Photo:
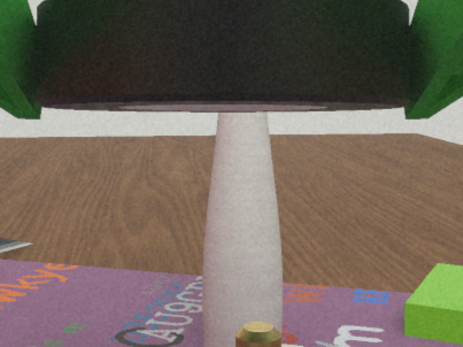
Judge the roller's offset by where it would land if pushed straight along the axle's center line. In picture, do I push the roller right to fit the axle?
Yes
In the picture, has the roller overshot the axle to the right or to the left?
It has overshot to the left.
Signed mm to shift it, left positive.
-4.8 mm
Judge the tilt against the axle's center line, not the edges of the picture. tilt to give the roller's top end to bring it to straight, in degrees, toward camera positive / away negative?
+5.2°
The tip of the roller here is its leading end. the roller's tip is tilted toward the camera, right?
yes
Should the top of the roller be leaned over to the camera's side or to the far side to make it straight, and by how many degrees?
To the camera's side, 5.2 degrees.
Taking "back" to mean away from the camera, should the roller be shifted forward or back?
forward
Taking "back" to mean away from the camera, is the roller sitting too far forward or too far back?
too far back
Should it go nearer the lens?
Yes
